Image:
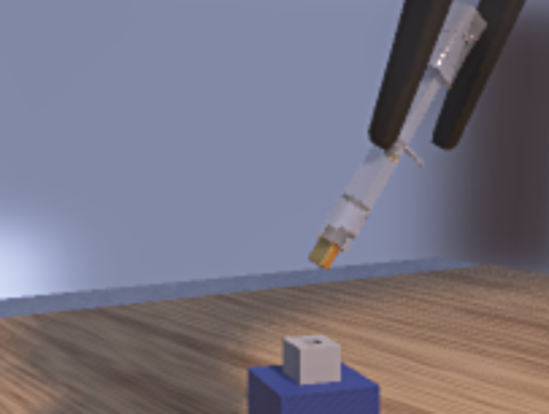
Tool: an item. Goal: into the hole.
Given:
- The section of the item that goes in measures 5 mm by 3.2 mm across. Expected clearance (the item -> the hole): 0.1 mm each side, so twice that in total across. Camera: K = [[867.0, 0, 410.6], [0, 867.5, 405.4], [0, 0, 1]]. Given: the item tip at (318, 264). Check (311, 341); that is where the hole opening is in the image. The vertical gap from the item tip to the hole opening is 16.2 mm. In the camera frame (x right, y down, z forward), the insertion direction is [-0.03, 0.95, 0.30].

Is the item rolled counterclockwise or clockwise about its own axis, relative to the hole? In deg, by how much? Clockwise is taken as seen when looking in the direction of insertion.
Unclear from this view: somewhere between 11° clockwise and 40° counterclockwise. I'd look again from closer, or from another side.
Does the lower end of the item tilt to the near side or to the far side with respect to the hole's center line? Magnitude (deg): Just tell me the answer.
15° to the near side
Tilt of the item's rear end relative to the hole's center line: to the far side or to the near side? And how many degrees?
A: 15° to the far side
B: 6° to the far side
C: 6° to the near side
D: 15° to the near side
A
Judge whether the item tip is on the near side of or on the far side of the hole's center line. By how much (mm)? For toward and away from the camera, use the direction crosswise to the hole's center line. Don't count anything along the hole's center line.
Hard to tell from this view: somewhere between 8.0 mm to the near side and 3.0 mm to the far side. A closer look or another angle would help.
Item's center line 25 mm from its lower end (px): (382, 159)
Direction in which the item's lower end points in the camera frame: [-0.51, 0.86, -0.02]
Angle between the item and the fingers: 32°
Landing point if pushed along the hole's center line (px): (318, 343)
